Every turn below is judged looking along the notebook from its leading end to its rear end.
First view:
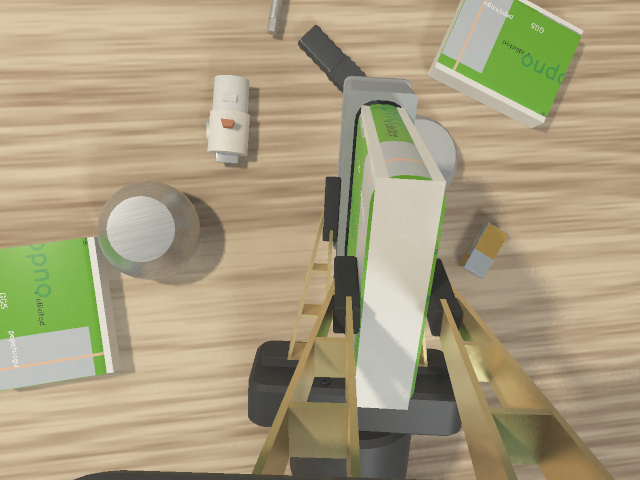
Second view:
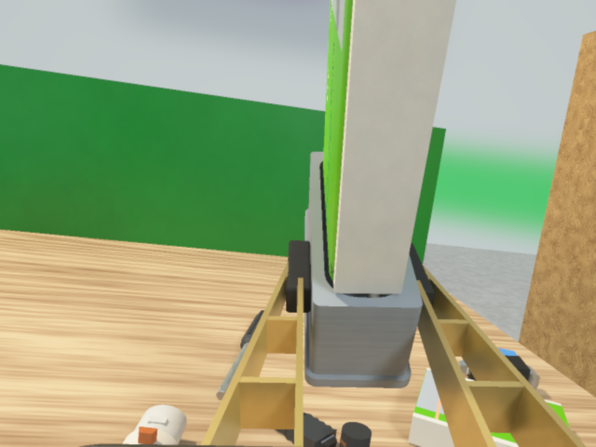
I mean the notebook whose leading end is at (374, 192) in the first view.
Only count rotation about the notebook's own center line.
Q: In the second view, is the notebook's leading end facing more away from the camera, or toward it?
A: away

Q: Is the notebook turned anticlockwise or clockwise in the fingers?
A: anticlockwise
